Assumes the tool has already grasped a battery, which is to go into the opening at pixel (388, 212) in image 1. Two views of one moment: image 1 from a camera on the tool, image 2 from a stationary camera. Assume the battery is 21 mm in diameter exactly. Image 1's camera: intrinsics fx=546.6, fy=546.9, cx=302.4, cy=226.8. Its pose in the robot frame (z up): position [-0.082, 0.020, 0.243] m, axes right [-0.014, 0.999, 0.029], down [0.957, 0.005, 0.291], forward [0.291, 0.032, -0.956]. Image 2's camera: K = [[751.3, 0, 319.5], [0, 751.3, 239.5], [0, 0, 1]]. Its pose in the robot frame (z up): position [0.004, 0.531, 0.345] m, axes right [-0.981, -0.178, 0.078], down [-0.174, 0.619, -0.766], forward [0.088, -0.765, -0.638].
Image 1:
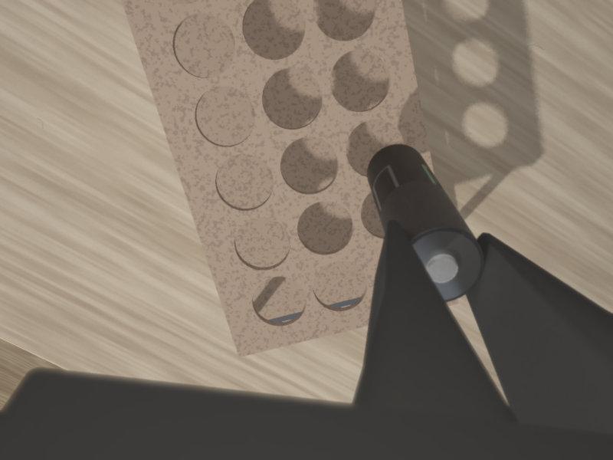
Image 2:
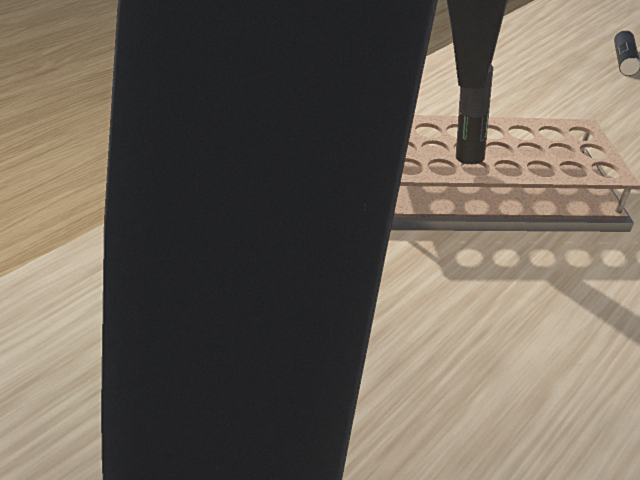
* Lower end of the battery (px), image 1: x=396, y=172
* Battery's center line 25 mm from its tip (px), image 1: x=408, y=198
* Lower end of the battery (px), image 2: x=470, y=157
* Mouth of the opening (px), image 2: x=442, y=167
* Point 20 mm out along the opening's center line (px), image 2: x=447, y=143
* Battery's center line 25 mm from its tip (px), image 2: x=472, y=126
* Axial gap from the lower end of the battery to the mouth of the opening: 11.5 mm
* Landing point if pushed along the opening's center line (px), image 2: x=466, y=170
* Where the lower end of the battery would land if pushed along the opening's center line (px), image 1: x=390, y=166

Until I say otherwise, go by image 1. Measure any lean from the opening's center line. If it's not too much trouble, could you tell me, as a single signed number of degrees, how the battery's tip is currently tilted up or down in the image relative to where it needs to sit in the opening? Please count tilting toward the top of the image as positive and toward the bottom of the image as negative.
+8°

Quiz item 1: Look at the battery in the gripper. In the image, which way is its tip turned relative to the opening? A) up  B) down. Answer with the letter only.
A

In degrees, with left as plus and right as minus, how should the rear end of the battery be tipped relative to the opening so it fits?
-2°

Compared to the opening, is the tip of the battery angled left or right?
Right.

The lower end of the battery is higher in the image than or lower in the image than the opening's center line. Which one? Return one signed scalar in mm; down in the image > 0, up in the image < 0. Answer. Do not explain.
-18.0

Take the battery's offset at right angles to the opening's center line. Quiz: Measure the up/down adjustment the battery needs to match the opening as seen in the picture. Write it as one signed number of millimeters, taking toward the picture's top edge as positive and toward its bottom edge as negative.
-18.0 mm
